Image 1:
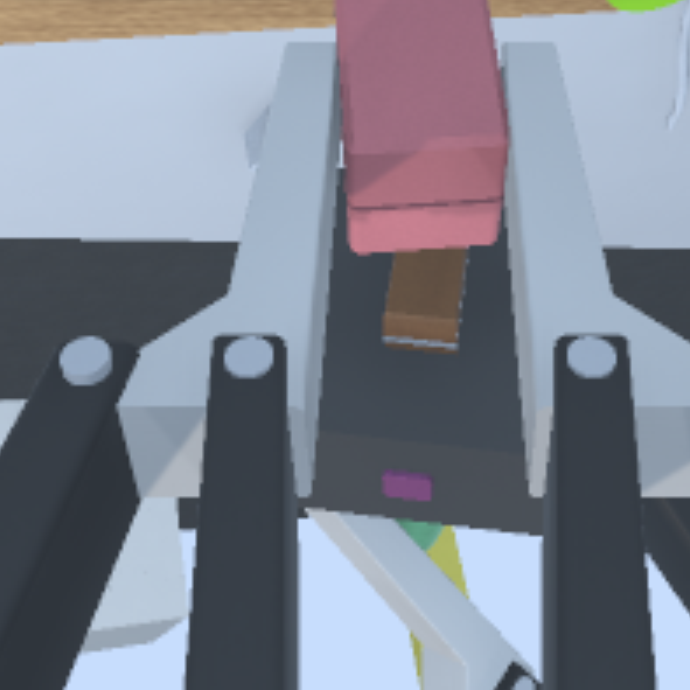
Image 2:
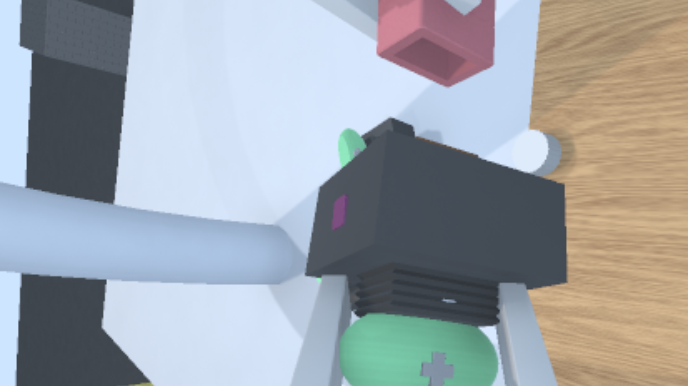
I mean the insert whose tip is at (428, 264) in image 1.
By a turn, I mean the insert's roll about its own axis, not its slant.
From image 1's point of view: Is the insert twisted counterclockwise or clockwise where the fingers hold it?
Counterclockwise
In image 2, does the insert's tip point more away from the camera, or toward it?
Away
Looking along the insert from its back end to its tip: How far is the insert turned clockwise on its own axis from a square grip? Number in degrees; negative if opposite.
+29
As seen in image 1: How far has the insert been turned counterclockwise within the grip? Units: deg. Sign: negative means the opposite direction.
+29
